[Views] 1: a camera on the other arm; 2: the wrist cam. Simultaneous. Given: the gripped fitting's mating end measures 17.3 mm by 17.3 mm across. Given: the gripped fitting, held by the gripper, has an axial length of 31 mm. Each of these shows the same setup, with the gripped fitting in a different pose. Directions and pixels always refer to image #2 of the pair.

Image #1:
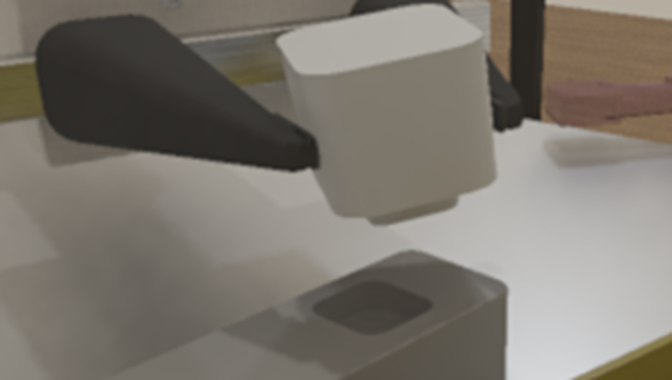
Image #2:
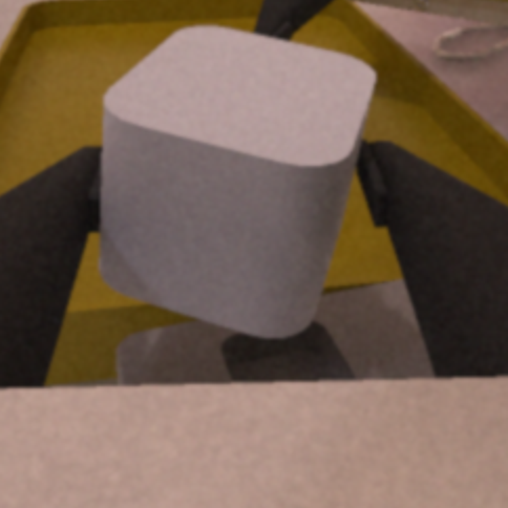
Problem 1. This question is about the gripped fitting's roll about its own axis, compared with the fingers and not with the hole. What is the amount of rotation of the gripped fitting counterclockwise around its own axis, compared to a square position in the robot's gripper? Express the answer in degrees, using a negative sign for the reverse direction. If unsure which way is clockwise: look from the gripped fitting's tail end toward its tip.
-17
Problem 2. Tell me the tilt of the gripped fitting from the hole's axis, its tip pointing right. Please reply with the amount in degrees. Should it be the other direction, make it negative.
-8
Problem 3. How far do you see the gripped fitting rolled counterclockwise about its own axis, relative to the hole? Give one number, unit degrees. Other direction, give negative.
-33
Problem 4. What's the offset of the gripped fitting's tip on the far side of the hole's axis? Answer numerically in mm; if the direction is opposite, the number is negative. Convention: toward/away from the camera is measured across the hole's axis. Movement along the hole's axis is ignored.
-2.4
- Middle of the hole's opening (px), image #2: [286, 363]
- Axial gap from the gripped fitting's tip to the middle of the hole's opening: 17.8 mm

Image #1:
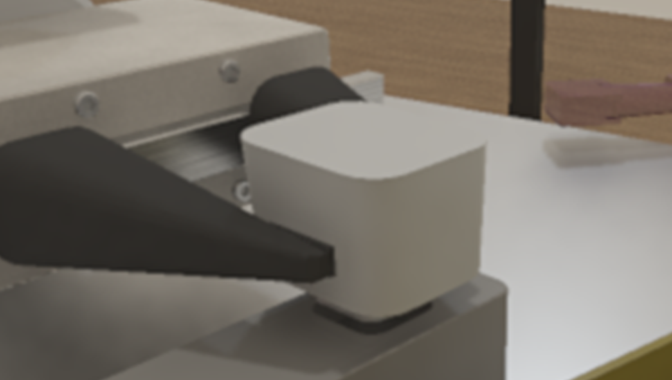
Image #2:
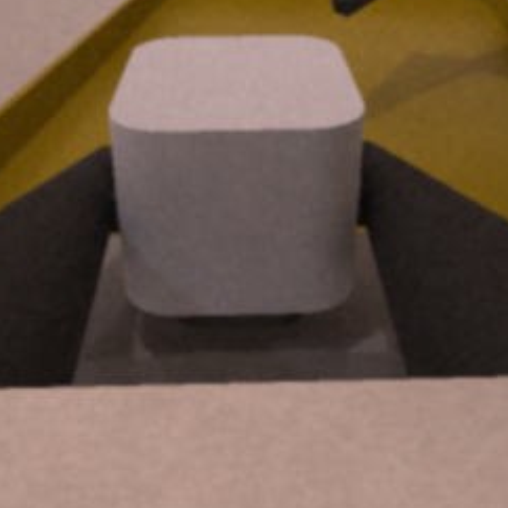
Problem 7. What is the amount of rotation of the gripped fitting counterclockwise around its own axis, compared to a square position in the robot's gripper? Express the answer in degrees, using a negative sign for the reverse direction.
0
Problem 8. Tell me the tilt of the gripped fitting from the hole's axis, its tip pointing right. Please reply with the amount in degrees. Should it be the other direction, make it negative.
0
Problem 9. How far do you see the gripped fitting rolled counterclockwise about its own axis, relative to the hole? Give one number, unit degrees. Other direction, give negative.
0
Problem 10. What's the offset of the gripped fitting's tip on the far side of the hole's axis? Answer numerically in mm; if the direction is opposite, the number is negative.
0.0
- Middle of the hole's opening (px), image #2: [239, 286]
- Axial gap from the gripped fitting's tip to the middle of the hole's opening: 2.1 mm

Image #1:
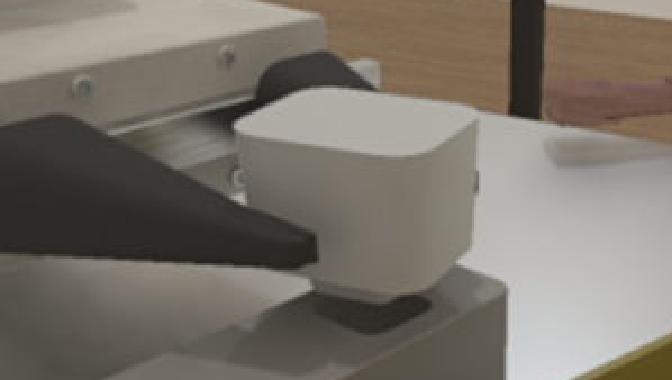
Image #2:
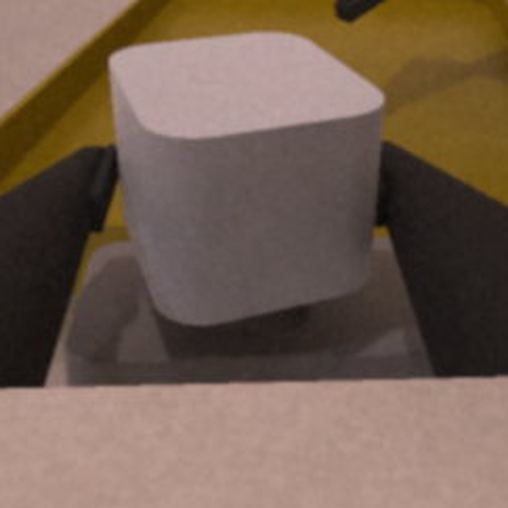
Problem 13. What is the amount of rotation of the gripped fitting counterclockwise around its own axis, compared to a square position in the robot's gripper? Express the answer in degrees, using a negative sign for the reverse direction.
18
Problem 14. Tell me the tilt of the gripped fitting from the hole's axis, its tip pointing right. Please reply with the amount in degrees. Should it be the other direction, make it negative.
0
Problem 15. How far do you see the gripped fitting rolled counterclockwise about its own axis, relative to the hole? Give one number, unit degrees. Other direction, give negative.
18
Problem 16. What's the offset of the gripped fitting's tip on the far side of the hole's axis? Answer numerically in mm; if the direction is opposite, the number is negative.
-2.1
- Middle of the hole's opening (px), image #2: [246, 291]
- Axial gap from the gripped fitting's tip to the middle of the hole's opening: 4.5 mm

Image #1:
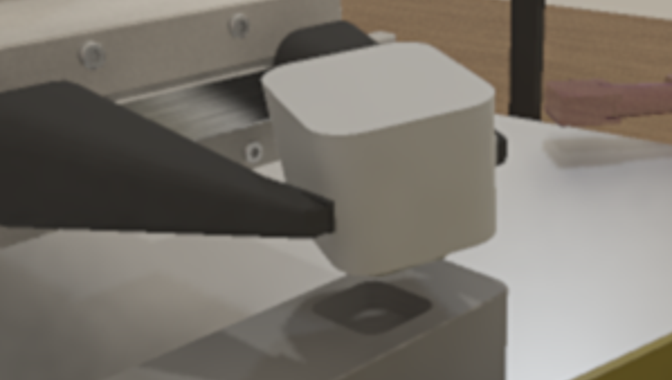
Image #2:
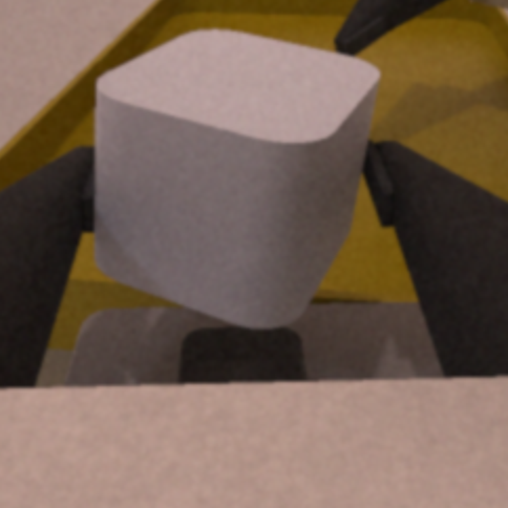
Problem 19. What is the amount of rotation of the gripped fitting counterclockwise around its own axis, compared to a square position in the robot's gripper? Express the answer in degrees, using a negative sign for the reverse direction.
-24
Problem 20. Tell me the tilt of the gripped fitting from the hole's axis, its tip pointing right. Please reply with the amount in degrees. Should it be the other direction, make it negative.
-6
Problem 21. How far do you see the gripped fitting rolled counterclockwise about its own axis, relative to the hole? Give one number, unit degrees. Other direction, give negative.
-24
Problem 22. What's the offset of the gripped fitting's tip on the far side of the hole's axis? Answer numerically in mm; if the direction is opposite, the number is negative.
4.6
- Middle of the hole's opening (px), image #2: [242, 367]
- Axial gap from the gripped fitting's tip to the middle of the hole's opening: 12.4 mm

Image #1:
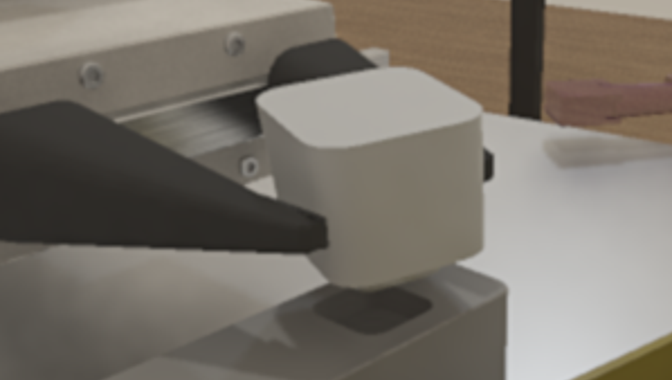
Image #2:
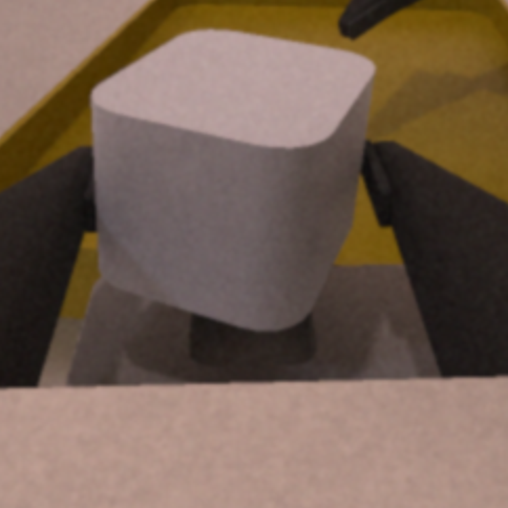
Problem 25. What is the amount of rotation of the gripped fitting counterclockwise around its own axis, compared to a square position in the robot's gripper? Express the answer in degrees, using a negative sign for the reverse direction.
-22
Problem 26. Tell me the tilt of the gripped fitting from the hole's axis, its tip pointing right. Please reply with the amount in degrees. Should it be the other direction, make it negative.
-4
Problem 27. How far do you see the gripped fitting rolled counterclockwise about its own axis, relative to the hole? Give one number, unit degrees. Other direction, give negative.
-22
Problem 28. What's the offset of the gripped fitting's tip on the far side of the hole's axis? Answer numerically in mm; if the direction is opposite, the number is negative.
1.0
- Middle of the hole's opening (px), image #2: [251, 322]
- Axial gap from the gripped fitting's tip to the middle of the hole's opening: 7.7 mm

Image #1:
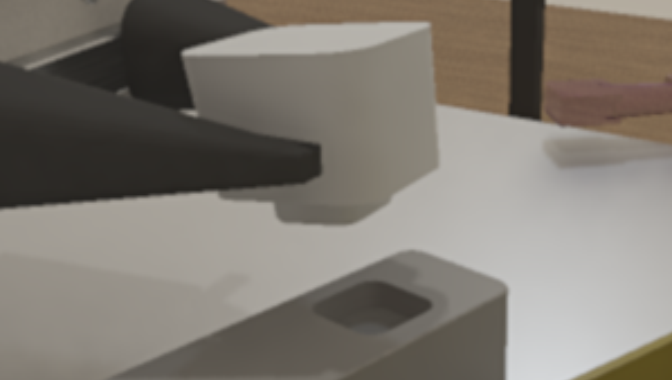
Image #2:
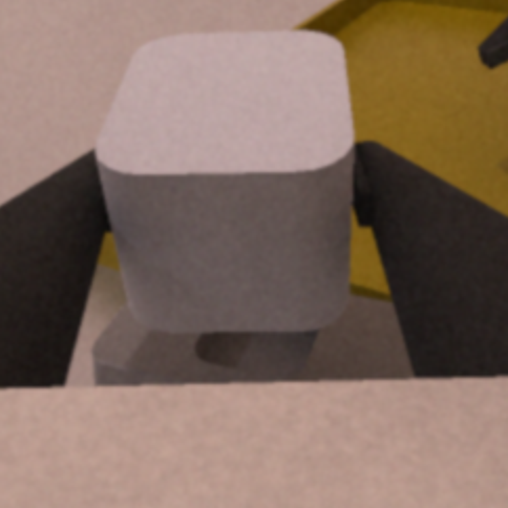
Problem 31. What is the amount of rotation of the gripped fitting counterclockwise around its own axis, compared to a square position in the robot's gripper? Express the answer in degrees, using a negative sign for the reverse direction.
-5
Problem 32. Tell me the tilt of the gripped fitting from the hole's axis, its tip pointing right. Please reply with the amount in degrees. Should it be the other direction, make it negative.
3
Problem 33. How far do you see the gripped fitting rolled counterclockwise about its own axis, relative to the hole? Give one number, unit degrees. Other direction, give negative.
16
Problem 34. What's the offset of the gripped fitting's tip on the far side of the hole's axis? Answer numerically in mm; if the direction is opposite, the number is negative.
-7.6
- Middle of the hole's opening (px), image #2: [259, 332]
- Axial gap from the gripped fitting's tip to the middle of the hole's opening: 17.2 mm
